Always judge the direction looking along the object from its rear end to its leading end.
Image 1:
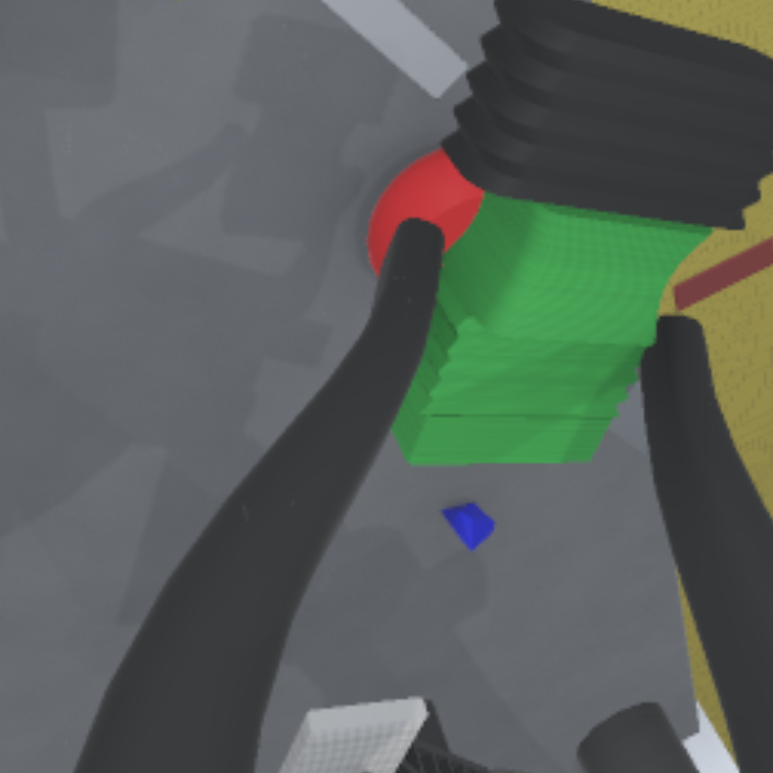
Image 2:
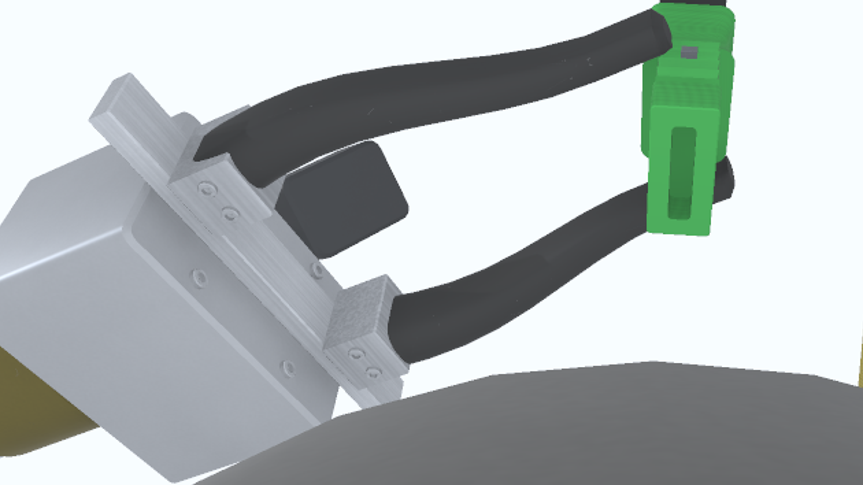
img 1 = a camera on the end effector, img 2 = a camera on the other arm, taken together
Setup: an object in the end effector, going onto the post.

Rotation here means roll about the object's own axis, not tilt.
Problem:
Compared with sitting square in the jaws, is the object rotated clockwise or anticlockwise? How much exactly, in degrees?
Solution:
anticlockwise, 24.8°
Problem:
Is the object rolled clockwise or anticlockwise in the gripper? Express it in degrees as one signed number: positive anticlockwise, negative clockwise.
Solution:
24.8
